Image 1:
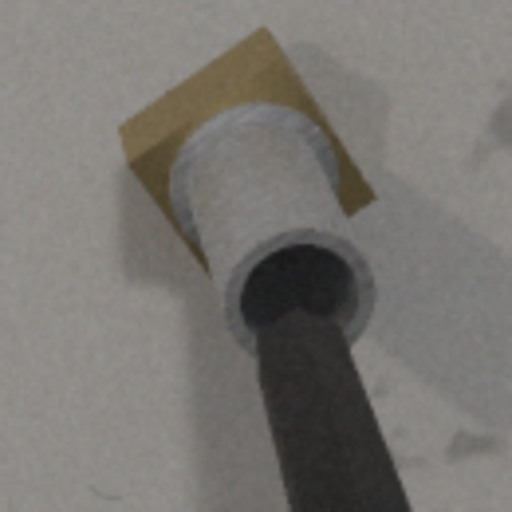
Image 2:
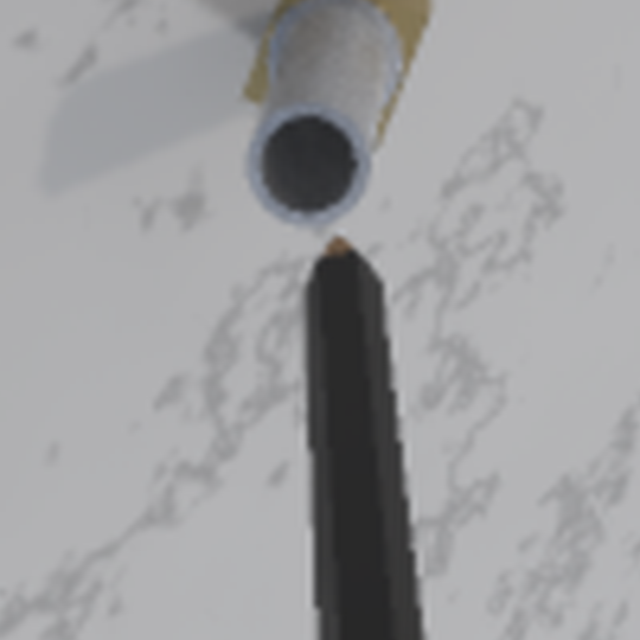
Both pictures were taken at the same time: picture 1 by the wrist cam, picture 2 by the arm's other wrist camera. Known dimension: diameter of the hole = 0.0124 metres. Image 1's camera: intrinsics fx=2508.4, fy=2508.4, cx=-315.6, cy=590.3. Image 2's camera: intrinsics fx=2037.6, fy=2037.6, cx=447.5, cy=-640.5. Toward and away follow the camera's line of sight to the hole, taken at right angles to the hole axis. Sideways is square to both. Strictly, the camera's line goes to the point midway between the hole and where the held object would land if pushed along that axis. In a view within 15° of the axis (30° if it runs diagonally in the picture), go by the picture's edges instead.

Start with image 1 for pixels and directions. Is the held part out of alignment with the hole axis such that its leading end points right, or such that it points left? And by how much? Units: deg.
1° right
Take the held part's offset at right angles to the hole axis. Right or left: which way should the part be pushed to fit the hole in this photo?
It should be pushed to the right.
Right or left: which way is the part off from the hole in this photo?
It's off to the left.
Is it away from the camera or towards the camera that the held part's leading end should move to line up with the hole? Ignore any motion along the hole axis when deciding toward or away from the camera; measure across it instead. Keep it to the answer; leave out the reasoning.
Away
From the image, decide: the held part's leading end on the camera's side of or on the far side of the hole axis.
Camera's side
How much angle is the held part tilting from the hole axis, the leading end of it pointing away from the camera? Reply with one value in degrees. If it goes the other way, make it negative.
8
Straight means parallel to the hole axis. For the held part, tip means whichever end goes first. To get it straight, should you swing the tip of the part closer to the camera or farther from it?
closer
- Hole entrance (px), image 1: (299, 299)
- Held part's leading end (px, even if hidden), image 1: (289, 323)
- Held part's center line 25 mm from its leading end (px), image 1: (310, 390)
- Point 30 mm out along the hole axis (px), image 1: (343, 409)
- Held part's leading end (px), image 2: (338, 234)
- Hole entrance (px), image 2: (308, 164)
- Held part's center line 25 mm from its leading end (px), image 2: (347, 348)
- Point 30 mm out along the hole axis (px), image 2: (282, 267)
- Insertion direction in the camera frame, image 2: [0.03, 0.01, 1.00]
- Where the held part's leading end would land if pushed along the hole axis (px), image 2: (349, 176)
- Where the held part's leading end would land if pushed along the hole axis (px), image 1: (267, 263)
